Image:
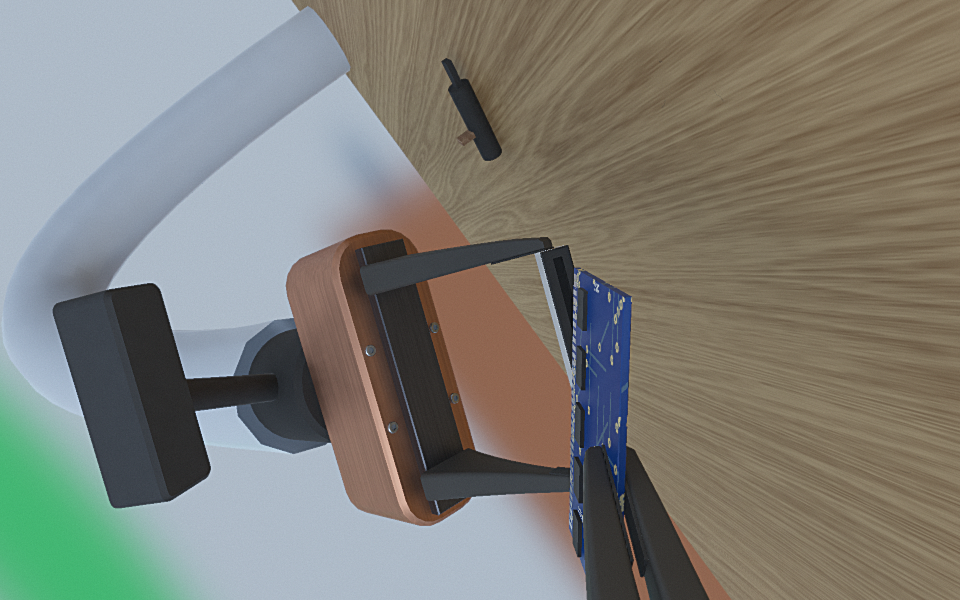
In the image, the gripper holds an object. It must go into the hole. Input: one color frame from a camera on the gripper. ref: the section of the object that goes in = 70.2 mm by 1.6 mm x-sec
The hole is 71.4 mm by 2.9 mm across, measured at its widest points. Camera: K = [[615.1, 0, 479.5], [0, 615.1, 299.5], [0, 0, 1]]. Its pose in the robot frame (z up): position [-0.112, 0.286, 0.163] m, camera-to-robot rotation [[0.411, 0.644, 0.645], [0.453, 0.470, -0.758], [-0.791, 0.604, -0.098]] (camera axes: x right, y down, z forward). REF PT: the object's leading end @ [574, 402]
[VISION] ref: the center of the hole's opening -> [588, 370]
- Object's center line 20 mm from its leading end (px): [591, 431]
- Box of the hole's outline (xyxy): [552, 256, 622, 481]
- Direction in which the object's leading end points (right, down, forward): [-0.05, -0.17, 0.98]
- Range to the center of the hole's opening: 19.2 cm
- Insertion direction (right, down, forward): [0.02, -0.07, 1.00]
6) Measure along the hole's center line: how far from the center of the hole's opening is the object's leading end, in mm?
Unclear from nearly end-on: roughly 15 to 35 mm. A look from the side would help.
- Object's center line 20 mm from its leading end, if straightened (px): [586, 423]
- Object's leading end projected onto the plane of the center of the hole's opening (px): [561, 379]
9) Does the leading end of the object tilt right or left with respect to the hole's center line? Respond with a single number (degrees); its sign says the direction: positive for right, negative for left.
-4
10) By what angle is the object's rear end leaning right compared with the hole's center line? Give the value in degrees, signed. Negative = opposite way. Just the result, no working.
4
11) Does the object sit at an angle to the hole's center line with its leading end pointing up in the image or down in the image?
Up
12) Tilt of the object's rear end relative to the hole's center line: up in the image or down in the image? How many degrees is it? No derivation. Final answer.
6 degrees down
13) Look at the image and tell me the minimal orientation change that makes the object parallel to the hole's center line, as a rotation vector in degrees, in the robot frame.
[0, -1, 7]
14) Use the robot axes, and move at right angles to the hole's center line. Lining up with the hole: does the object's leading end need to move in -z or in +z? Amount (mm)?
8 mm -z
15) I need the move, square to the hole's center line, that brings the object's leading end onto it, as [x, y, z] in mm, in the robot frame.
[1.2, 2.5, -8.0]
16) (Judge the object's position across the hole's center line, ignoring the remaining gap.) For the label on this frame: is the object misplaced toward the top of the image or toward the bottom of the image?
Bottom
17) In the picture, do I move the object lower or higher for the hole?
Move it higher in the picture.
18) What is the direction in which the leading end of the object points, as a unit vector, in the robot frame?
[0.51, -0.85, -0.16]
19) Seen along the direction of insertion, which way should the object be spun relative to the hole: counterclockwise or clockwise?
It should be spun counterclockwise.
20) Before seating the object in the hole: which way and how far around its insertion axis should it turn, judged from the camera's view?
counterclockwise 15°
